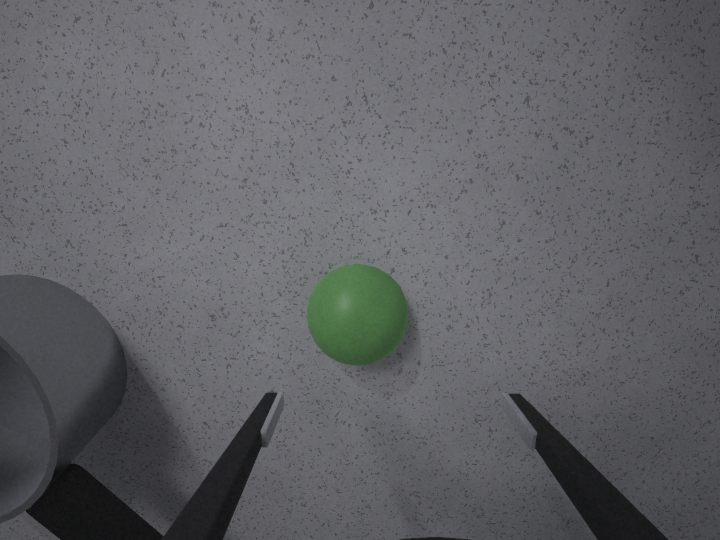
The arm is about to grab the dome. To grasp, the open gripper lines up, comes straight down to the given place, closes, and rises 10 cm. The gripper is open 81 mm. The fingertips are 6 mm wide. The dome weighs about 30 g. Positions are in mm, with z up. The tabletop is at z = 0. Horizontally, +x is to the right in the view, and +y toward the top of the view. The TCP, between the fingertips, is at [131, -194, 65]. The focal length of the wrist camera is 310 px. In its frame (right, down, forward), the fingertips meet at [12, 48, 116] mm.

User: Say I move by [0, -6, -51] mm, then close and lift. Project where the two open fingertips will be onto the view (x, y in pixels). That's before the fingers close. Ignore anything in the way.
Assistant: [308, 350] and [458, 351]

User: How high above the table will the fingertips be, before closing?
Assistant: 14 mm

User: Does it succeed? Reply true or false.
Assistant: false
